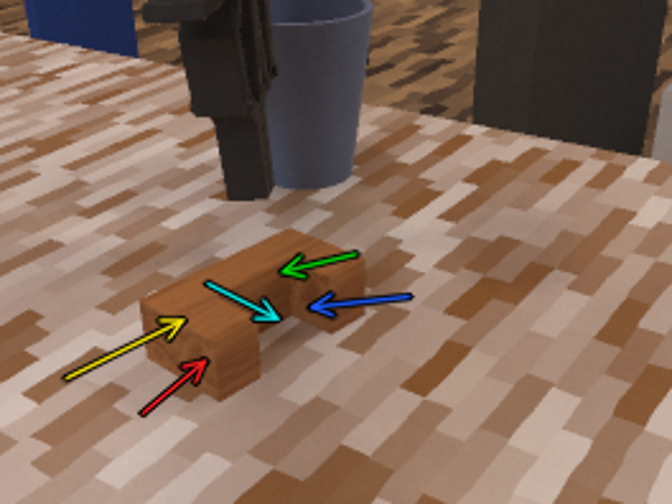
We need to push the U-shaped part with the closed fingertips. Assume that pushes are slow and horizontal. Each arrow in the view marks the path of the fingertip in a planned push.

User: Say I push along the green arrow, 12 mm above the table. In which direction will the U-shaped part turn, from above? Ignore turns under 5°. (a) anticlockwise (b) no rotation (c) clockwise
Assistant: a
